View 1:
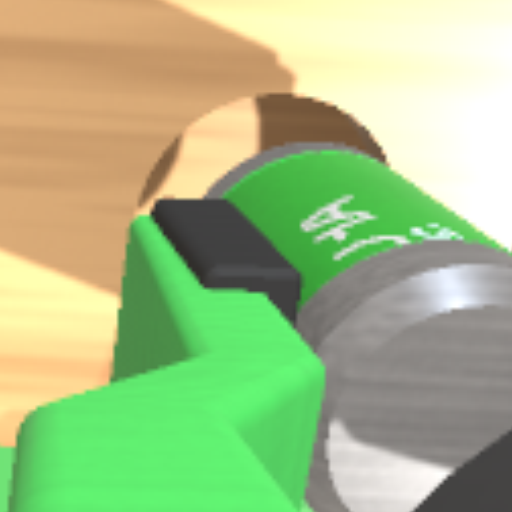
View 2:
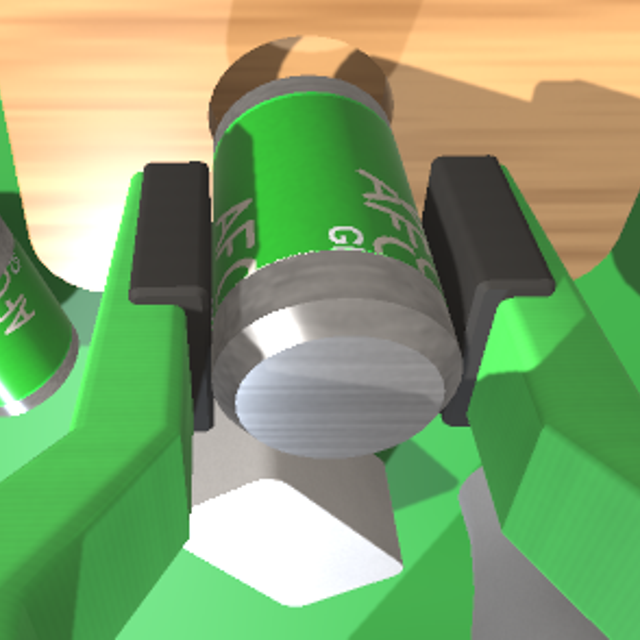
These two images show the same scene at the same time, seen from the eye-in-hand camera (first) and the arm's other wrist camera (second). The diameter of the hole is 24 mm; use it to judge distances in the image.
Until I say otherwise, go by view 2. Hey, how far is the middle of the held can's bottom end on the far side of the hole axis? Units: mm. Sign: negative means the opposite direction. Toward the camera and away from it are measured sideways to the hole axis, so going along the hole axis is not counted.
-1.1
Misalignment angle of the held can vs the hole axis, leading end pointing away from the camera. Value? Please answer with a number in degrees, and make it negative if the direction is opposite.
0
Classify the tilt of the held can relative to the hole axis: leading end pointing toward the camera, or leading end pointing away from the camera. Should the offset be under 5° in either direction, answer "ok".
ok
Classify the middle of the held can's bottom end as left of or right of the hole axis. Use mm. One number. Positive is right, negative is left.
-0.4
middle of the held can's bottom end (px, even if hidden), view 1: (290, 255)
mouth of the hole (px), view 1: (265, 223)
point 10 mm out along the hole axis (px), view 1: (299, 258)
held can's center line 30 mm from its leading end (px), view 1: (427, 395)
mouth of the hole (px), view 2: (300, 116)
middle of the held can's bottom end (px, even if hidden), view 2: (300, 139)
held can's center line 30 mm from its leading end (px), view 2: (331, 346)
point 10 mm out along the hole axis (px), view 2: (308, 166)
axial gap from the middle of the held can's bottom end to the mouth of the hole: 6.2 mm
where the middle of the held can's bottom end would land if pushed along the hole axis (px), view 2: (296, 110)
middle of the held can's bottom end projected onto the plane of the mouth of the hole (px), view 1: (269, 233)
